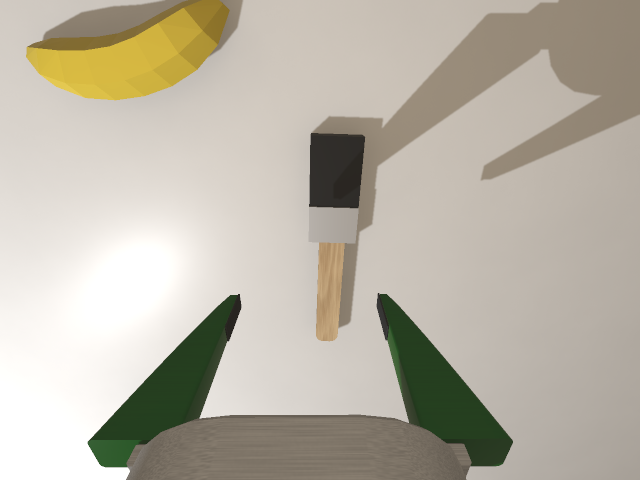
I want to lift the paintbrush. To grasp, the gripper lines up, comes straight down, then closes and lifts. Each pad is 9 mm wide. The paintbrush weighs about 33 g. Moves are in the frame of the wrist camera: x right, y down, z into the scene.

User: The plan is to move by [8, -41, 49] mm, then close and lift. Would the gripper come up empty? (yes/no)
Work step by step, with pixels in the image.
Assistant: Open fingertips: [269, 228] and [374, 228]
Their height above the table: 6 mm
Way in: clear.
The fingers overlap it by 7 mm from their tips.
Width at the pads: 32 mm
Once gripped, the pads press on it head-on.
Weight: about 33 g
Center of mass: [331, 239], 8 mm horizontally from the middle of where it's gripped
The pads can hold that.
Answer: no
